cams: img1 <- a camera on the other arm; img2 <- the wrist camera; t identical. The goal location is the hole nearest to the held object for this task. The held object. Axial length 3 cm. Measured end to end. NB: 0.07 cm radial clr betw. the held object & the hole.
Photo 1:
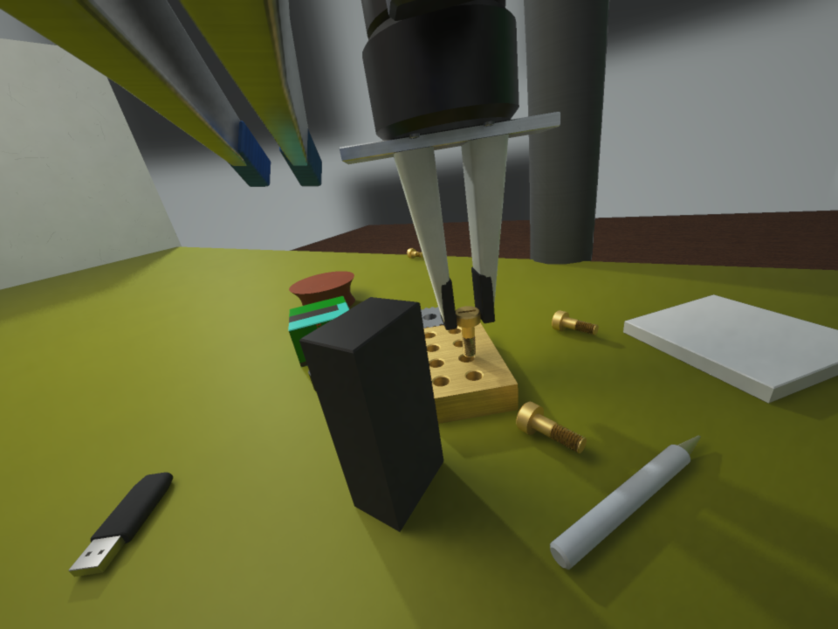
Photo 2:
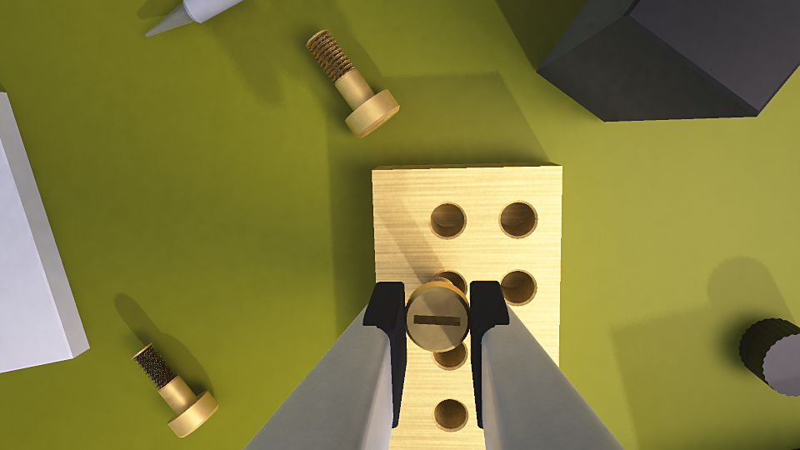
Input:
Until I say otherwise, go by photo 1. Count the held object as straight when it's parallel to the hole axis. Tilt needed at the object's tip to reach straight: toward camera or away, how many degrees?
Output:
Toward, 4°
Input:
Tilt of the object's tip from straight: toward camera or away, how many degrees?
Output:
Away, 4°
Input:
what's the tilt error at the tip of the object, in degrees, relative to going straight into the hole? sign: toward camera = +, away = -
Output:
-4°
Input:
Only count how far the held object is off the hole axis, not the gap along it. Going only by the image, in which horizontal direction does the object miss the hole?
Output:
Rightward
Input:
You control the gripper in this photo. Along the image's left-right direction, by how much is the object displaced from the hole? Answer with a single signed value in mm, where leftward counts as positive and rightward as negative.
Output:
-2.0 mm
